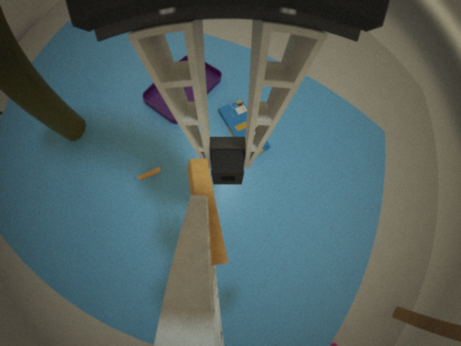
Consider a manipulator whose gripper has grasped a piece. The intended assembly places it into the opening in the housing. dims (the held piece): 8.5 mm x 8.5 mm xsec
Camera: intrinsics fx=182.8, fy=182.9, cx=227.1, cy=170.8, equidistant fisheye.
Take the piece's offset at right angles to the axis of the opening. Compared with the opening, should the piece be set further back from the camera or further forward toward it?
Further back

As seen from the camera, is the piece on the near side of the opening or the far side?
near

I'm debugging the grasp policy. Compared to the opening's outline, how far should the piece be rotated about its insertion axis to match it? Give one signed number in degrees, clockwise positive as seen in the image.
-22°

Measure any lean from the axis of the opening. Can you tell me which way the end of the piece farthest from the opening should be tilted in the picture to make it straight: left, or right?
Left

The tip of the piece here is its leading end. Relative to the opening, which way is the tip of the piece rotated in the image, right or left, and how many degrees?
Left, 12 degrees

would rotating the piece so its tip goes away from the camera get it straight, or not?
no

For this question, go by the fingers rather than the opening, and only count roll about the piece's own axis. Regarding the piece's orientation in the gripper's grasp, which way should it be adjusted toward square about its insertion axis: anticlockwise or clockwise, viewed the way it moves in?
Anticlockwise

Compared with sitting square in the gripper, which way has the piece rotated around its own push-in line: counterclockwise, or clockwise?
It has rotated clockwise, by 22 degrees.

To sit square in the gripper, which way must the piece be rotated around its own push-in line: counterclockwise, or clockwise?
It must be rotated counterclockwise, by 22 degrees.

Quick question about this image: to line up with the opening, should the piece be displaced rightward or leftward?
It should be displaced rightward.
